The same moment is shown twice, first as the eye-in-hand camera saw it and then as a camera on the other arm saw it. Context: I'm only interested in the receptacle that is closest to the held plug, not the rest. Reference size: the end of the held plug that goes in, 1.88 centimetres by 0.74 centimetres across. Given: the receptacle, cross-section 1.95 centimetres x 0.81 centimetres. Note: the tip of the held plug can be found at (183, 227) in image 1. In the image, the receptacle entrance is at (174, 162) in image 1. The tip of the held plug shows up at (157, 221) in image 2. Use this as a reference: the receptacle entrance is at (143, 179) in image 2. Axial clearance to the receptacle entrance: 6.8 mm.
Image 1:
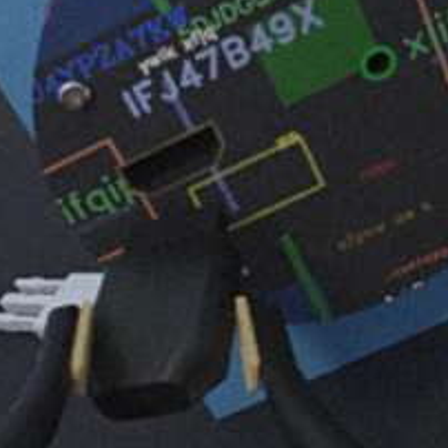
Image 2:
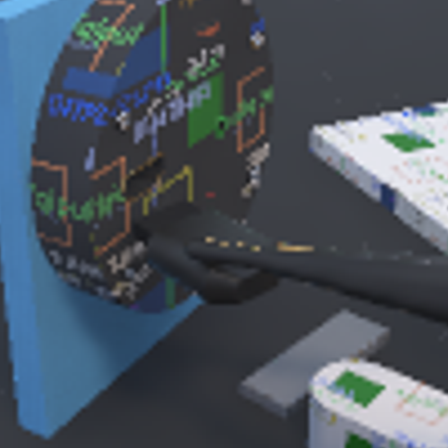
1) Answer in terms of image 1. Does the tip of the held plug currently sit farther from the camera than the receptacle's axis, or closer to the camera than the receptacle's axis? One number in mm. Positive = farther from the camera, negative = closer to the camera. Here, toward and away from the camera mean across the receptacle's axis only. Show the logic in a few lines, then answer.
Image 1: tip at (183, 227), receptacle at (174, 162)
Image 2: tip at (157, 221), receptacle at (143, 179)
Let g be the gap along the axis, d the offset away from image 1's camera, and s the offset to the right in image 1
s ≈ -0.7 mm
In image 1 it looks 12.2 mm out along the axis: 0.46 g + 0.89 d = 12.2
In image 2 it looks 6.8 mm out along the axis: 0.86 g + 0.13 d + 0.5 s = 6.8
Solving: g = 6.8 mm, d = 10.2 mm
Answer: 10.2
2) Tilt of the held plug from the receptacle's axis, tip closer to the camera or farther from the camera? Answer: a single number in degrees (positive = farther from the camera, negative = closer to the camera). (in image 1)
-7
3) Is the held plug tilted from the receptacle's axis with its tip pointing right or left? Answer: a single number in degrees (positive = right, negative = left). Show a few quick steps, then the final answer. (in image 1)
Tip at (183, 227)
30 mm back along its center line: (153, 349)
If it were straight, that would be at (202, 327)
The difference has a component of 53.0 px left
At about 6.35 px/mm, that's 53.0 / 6.35 = 8.3 mm
Its tail end leans asin(8.3 / 30) = 16° that way, so its tip points right
Answer: 16
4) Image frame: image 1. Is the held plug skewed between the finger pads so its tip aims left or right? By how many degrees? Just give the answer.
right, 11°
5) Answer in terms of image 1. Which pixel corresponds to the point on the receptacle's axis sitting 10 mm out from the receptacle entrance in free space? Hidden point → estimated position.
(179, 187)
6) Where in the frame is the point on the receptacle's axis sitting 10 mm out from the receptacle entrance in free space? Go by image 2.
(173, 187)
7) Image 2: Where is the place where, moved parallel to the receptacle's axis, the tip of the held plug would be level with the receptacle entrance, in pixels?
(137, 215)
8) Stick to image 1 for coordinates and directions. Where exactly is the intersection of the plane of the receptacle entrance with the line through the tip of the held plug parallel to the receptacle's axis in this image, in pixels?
(179, 209)
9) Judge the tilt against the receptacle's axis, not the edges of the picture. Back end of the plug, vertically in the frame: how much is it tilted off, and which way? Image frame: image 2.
11°, down
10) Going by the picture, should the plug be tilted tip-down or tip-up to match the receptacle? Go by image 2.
tip-down
